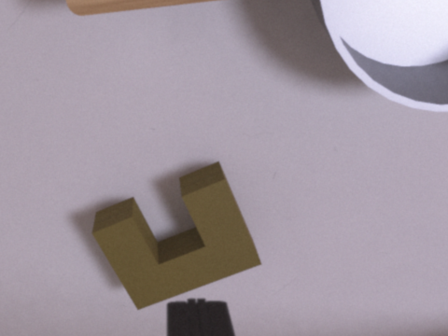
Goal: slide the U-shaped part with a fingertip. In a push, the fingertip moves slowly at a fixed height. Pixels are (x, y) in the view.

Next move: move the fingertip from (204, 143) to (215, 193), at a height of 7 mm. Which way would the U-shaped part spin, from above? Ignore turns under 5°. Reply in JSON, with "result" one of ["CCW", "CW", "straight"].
{"result": "CW"}
